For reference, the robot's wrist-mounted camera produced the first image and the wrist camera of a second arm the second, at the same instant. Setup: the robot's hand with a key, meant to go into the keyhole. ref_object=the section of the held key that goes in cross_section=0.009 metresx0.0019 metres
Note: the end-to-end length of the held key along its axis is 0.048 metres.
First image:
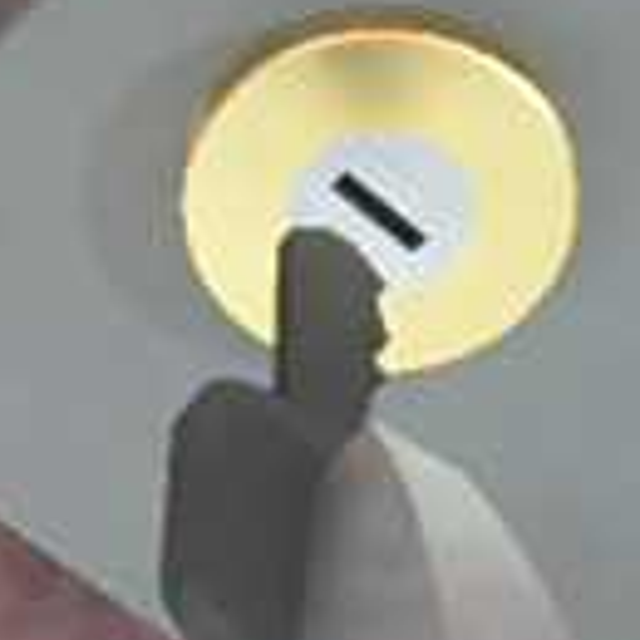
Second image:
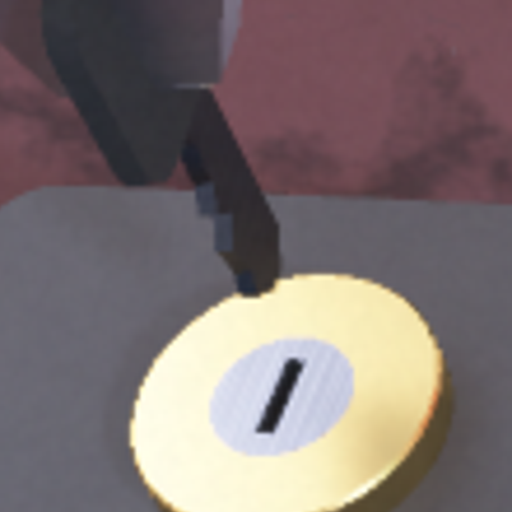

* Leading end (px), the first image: [332, 243]
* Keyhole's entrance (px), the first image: [379, 212]
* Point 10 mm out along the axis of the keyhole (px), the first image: [382, 281]
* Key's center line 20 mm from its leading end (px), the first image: [335, 408]
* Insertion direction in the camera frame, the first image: [0.00, -0.53, 0.85]
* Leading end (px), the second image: [269, 280]
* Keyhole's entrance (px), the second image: [281, 396]
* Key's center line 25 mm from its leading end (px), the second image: [177, 104]
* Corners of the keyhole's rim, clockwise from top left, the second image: [287, 358], [307, 360], [274, 434], [254, 432]
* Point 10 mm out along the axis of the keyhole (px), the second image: [249, 332]
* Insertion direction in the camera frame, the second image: [0.40, 0.57, 0.72]
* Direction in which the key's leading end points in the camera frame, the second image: [0.42, 0.55, 0.72]
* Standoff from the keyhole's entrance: 11.1 mm
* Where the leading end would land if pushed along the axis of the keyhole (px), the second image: [303, 352]
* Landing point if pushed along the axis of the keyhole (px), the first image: [332, 168]

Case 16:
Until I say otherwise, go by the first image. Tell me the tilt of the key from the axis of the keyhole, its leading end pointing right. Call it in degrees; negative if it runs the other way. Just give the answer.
-1

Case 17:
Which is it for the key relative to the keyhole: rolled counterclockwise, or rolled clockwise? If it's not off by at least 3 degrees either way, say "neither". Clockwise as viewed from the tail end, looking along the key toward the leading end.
Counterclockwise

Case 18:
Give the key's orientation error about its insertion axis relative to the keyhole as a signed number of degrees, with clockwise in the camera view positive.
-8°

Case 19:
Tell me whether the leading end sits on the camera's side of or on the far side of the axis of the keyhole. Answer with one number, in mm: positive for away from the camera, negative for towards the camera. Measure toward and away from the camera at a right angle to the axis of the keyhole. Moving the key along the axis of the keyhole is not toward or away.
-4.1

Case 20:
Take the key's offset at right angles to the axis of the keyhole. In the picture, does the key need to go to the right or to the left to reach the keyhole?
It needs to go to the right.

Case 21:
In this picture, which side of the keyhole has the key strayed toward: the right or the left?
It has strayed toward the left.

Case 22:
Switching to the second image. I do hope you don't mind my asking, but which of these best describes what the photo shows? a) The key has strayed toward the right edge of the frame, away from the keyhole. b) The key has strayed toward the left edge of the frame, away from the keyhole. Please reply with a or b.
a

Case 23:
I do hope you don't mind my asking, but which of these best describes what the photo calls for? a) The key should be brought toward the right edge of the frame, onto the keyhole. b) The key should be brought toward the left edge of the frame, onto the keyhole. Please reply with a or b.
b

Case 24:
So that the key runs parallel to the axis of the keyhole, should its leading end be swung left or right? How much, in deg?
Left, 1 degree
